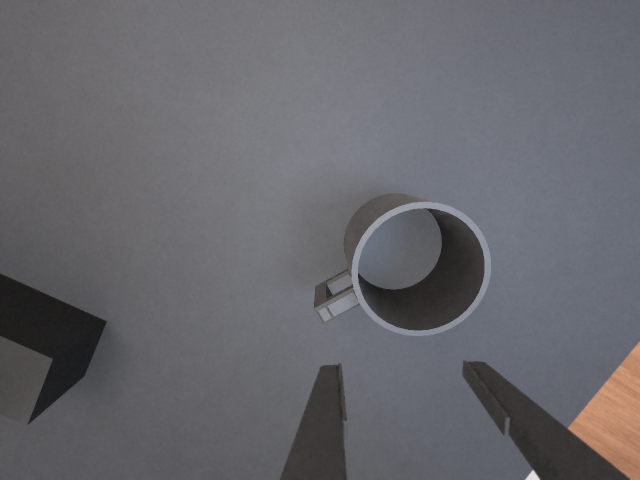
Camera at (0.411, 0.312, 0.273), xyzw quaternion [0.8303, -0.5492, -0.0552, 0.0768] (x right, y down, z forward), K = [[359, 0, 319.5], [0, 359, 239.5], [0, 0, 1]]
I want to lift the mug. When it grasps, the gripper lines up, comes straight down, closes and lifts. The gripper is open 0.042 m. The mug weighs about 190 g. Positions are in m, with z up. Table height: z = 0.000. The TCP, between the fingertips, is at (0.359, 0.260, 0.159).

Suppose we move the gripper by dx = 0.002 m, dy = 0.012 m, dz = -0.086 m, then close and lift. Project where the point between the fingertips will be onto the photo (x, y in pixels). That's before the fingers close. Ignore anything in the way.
(352, 279)

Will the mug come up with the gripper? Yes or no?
Yes

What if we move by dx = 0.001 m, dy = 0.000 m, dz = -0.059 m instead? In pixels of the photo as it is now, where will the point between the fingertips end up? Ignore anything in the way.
(377, 304)

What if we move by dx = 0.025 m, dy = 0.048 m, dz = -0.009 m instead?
(302, 245)

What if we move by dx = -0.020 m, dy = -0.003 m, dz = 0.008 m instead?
(389, 435)
